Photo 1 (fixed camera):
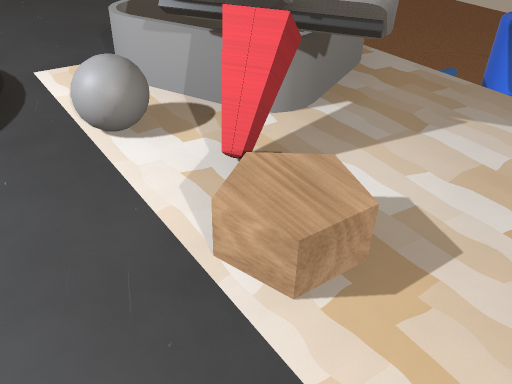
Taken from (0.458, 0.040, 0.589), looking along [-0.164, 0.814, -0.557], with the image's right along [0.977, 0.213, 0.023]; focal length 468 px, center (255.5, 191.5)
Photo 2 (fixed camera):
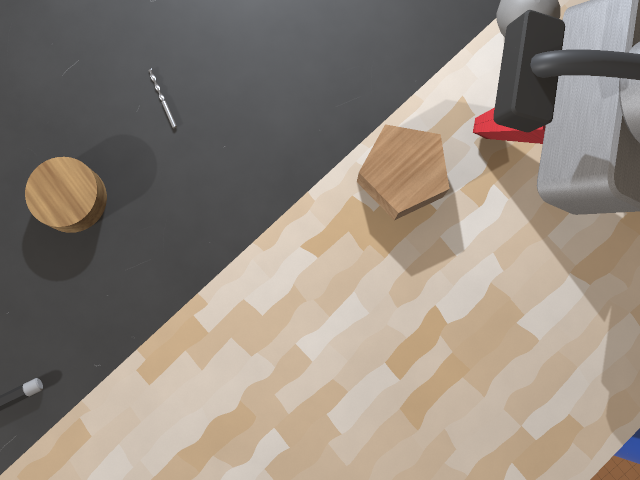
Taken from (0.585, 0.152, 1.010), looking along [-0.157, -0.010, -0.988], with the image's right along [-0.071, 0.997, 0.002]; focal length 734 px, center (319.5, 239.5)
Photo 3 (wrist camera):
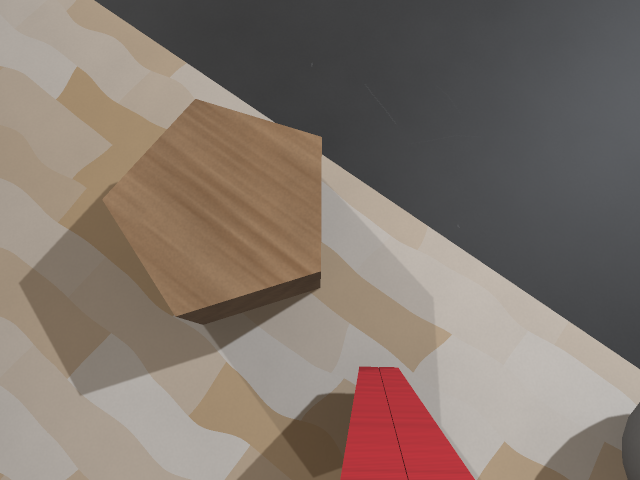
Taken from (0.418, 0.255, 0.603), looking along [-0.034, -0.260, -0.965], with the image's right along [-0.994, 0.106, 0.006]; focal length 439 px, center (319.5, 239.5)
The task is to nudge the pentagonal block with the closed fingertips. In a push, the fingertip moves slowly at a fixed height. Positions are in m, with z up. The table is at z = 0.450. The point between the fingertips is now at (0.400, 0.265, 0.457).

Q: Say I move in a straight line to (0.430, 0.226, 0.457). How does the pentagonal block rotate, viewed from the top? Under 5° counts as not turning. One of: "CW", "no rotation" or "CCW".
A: no rotation
